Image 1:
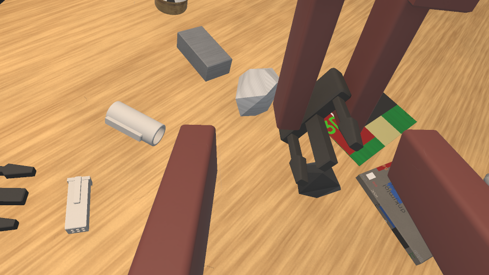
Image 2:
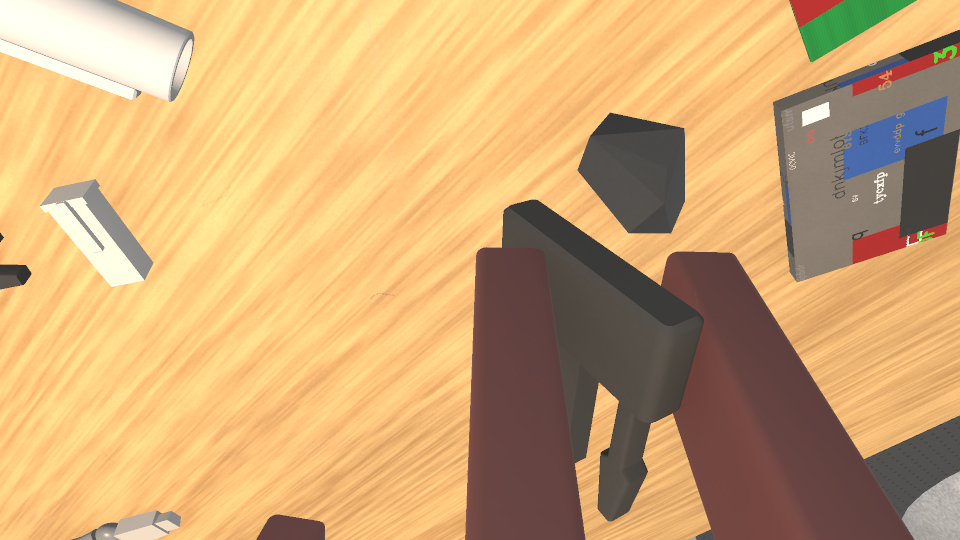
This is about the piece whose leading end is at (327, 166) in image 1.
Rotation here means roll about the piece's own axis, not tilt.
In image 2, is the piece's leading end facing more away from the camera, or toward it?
away
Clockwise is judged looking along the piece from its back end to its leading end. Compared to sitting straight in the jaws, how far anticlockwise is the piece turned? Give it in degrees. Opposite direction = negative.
31
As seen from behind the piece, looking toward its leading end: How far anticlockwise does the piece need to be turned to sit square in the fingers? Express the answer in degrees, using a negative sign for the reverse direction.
-31
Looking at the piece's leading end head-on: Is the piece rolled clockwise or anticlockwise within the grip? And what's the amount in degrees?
31° clockwise
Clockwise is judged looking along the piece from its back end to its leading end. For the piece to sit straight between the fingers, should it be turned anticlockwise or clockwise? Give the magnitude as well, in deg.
31° clockwise
